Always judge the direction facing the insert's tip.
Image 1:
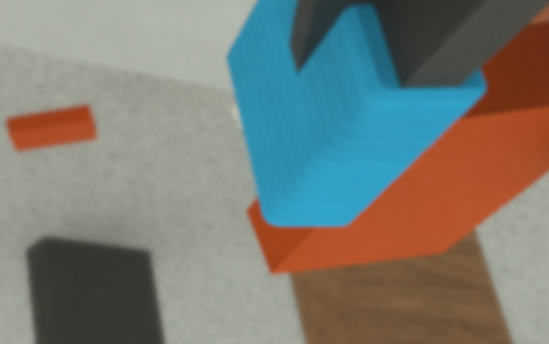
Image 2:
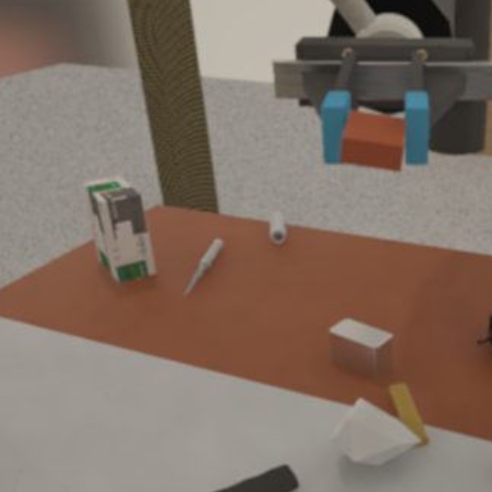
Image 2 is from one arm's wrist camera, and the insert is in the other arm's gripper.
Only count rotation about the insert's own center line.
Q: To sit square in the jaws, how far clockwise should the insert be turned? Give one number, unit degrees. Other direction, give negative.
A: -8

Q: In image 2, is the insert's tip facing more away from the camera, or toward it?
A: toward

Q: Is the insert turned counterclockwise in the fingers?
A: no
